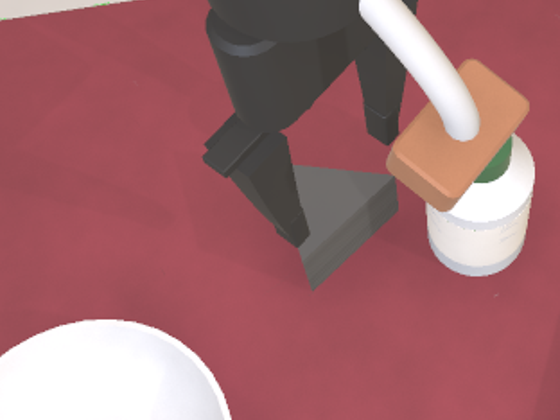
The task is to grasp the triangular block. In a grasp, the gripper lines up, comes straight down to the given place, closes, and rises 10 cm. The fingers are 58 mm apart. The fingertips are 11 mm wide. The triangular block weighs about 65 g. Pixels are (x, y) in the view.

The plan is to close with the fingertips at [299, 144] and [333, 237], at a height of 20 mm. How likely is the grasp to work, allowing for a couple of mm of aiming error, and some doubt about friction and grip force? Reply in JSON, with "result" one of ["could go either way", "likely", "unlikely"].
{"result": "unlikely"}
